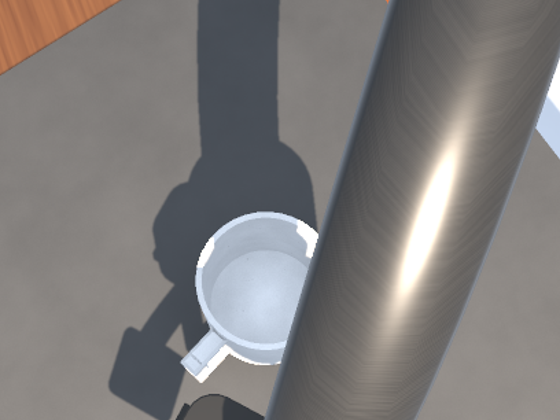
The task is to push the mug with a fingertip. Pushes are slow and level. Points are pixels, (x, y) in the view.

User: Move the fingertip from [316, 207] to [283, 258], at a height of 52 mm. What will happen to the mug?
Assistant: It slides along with almost no turn.
